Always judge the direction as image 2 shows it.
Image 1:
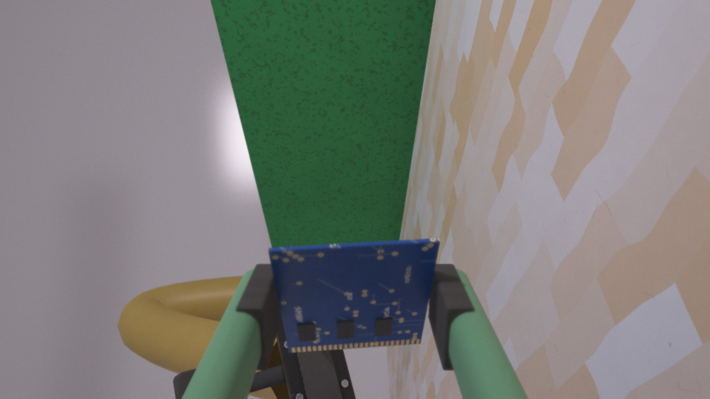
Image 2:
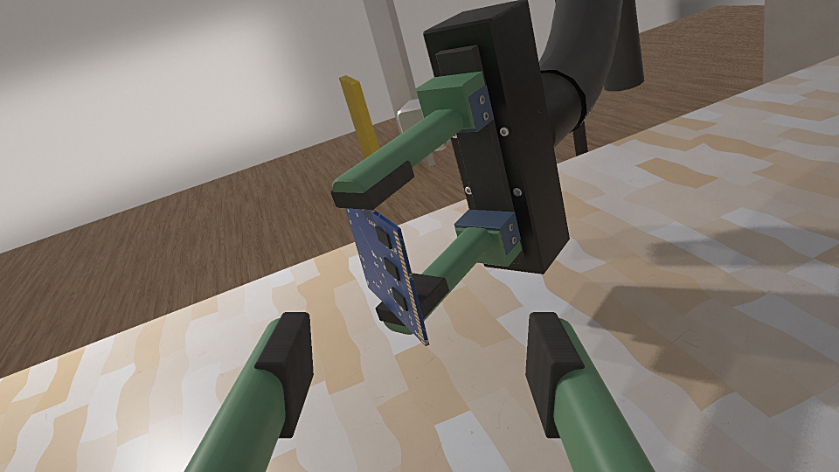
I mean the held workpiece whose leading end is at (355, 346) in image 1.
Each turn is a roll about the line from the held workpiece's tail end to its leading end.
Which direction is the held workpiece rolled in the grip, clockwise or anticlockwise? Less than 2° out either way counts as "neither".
clockwise
